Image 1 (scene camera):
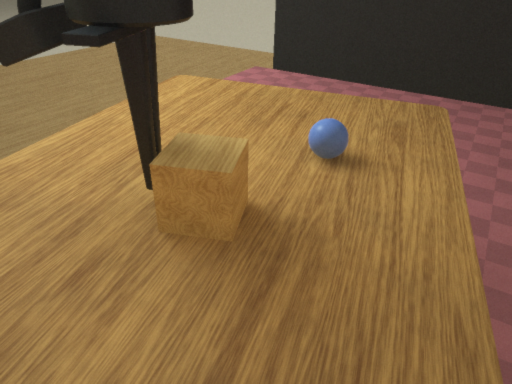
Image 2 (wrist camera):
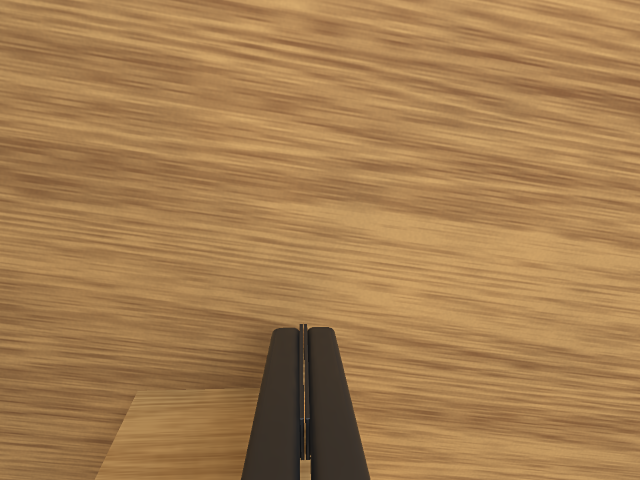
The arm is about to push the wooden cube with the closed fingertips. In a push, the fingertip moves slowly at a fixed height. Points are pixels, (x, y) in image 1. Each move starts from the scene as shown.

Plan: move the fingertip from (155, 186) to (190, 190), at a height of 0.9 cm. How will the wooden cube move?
It slides, and turns clockwise by about 10° (seen from above).

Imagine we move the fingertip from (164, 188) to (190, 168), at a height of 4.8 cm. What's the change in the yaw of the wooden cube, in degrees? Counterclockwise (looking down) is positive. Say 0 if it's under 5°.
0

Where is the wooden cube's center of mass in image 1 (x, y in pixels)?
(204, 184)

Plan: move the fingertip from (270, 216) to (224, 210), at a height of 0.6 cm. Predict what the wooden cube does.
It slides along with almost no turn.

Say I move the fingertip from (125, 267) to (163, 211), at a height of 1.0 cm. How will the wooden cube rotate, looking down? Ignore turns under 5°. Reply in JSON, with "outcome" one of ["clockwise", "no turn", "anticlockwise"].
{"outcome": "clockwise"}

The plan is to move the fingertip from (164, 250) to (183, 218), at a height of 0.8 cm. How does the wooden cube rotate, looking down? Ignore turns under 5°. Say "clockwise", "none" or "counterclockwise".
clockwise

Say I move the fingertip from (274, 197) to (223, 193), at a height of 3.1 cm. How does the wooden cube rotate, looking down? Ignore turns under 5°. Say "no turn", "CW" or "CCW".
CW

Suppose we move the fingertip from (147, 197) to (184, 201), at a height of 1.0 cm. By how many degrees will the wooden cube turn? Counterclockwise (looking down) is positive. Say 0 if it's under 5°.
0

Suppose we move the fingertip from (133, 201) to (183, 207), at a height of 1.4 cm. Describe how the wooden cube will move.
It slides, and turns counterclockwise by about 10° (seen from above).

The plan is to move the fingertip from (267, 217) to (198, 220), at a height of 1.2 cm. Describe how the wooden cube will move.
It slides, and turns clockwise by about 35° (seen from above).
